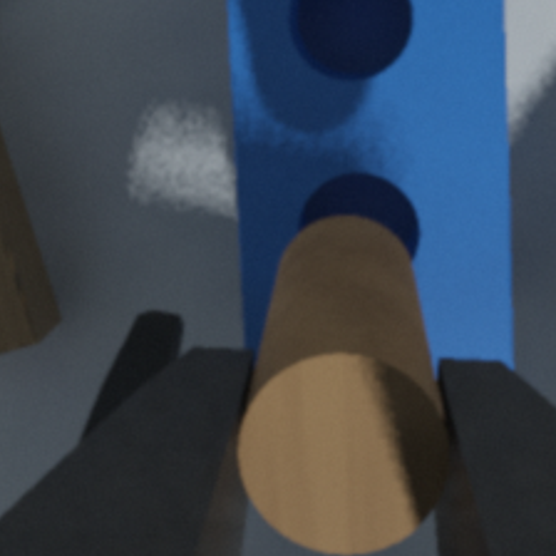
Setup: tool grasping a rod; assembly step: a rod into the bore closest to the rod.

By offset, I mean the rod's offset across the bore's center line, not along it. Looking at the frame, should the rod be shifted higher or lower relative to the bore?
Higher
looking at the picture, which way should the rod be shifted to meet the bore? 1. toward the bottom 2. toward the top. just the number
2
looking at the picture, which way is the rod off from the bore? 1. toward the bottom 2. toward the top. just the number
1
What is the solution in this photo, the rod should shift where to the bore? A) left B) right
B
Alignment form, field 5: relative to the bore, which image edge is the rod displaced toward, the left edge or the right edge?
Left edge
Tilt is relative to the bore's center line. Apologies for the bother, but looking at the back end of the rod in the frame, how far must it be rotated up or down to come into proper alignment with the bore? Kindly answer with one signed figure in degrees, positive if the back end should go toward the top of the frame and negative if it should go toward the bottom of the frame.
+1.8°
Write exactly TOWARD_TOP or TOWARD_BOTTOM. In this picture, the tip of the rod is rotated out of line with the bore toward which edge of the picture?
TOWARD_TOP
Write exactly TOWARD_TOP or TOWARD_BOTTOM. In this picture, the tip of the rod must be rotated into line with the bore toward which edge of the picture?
TOWARD_BOTTOM
